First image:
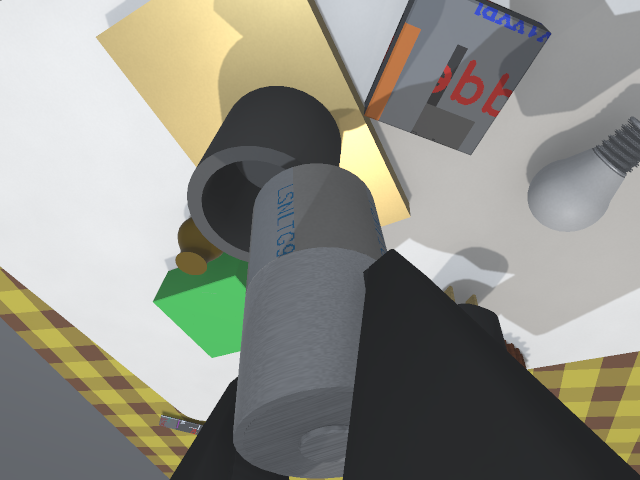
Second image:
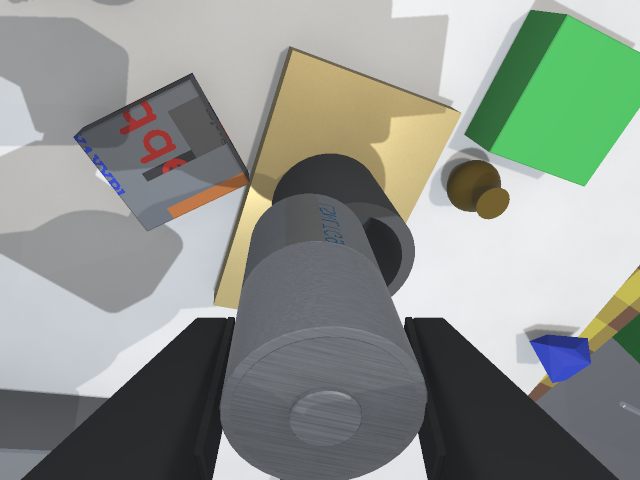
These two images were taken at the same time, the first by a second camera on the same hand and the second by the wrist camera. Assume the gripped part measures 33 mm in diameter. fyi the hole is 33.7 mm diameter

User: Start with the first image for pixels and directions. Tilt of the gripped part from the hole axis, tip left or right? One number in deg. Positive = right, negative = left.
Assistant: -9
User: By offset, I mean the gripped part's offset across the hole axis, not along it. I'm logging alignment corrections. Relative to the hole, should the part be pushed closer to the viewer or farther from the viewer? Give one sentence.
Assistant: It should be pushed farther from the viewer.
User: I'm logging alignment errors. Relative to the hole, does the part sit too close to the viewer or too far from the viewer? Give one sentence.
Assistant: It sits too close to the viewer.
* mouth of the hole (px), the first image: [259, 211]
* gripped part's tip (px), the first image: [314, 215]
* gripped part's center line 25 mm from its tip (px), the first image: [320, 282]
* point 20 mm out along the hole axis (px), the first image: [243, 259]
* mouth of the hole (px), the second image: [349, 263]
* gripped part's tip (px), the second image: [308, 248]
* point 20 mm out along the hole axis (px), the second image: [366, 305]
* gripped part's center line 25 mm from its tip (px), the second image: [313, 294]
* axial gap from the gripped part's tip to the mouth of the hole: 4.4 mm
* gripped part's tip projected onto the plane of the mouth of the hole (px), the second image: [306, 240]
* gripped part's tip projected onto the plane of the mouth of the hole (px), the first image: [316, 205]
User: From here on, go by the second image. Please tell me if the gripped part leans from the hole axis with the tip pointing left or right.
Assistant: right
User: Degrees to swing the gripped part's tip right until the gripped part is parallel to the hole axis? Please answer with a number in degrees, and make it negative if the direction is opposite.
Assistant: -4
